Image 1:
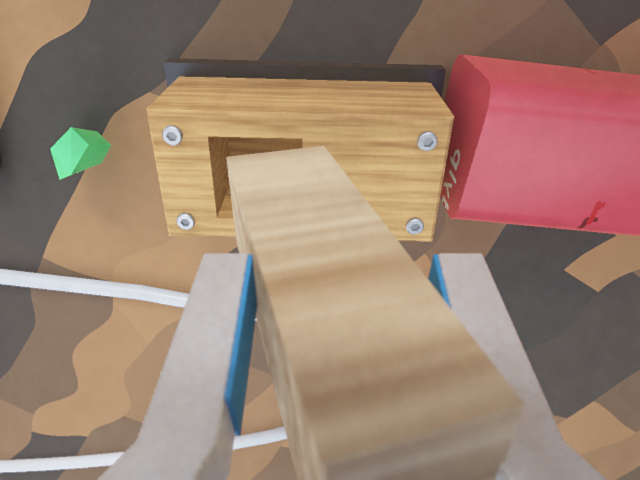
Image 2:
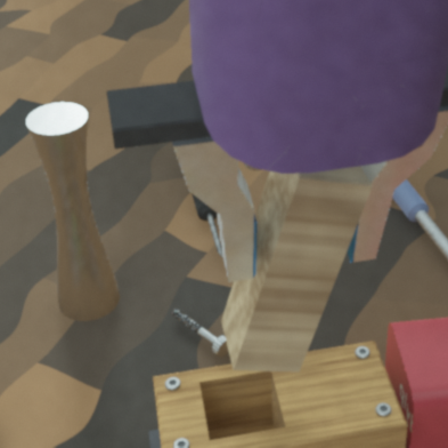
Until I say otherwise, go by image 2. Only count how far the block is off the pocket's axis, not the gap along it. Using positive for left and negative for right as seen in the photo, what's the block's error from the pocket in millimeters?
-6 mm

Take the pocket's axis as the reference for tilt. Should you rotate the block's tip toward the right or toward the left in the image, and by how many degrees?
Toward the right, 16°

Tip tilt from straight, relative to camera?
3° toward the camera.

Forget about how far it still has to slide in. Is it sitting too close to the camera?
No

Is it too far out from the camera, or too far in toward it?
Too far out from the camera, 6 mm.
